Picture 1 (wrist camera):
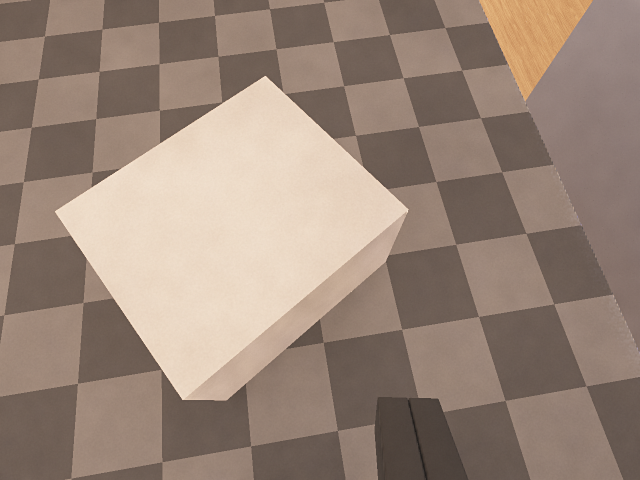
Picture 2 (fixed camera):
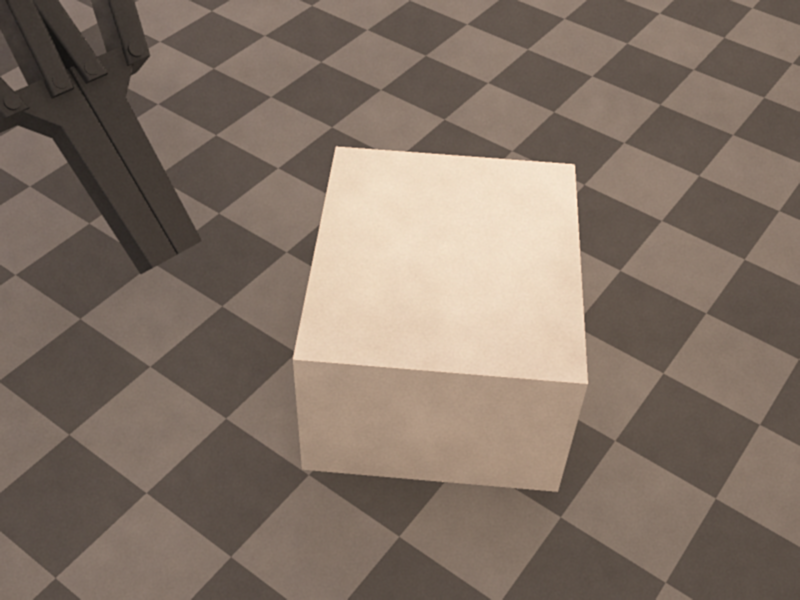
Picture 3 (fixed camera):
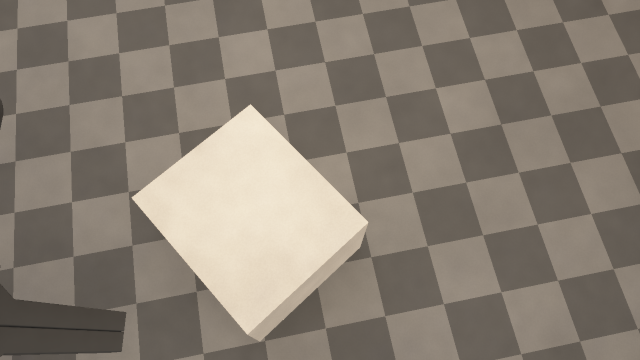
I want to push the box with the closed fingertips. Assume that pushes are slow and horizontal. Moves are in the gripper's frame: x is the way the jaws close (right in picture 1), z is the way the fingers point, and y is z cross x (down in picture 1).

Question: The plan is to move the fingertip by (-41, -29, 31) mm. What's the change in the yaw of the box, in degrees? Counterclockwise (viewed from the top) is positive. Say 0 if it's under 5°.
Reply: 0
